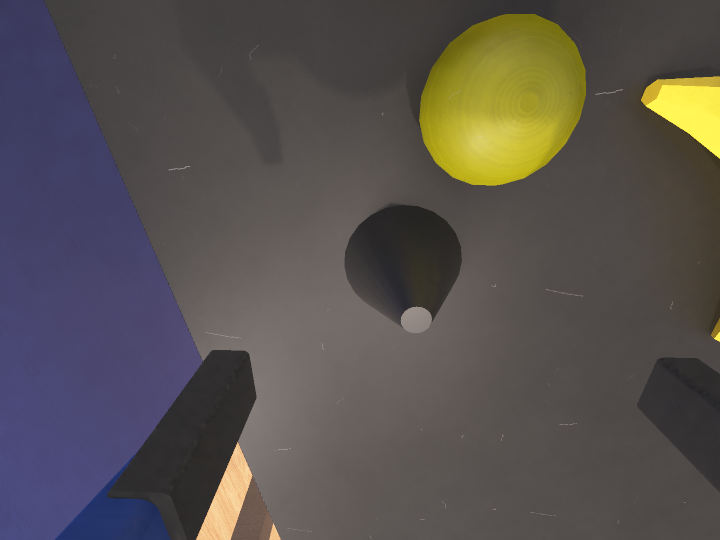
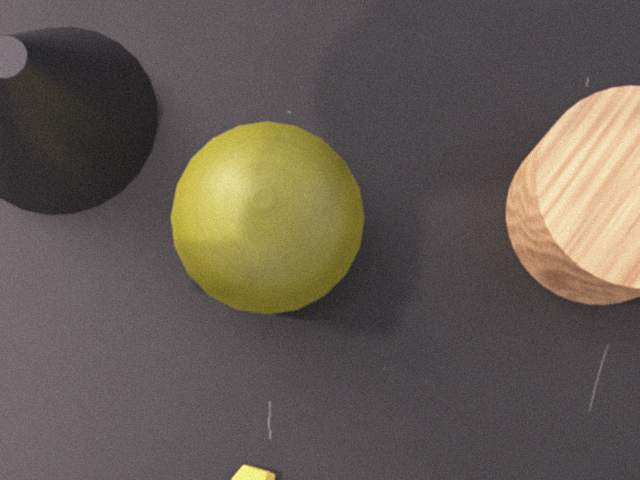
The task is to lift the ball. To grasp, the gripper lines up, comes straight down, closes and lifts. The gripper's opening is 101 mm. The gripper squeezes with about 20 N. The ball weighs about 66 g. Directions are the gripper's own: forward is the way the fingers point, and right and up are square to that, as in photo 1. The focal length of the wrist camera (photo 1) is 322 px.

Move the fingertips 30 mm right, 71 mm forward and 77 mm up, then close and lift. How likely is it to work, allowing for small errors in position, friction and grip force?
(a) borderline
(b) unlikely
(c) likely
c
